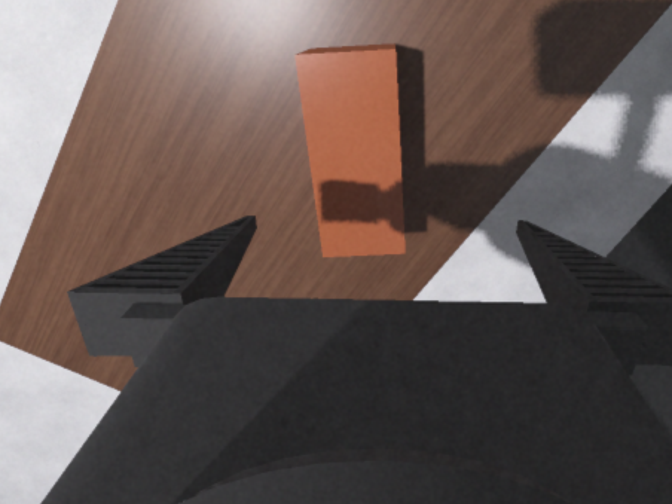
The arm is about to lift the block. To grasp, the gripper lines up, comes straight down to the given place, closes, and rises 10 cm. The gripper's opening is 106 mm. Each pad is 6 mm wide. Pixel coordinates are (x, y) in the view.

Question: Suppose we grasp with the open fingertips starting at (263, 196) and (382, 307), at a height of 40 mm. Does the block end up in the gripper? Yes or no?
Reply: No
